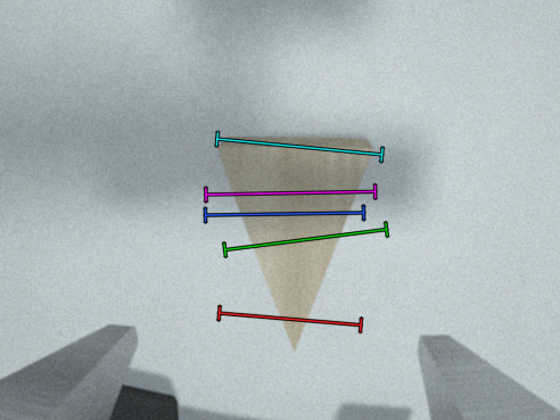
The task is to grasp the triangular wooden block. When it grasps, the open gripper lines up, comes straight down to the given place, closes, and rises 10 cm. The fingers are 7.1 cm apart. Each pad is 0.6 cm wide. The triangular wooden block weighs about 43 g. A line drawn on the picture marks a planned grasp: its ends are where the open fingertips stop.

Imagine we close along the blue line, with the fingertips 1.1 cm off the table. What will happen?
It's held firmly, and lifts cleanly.
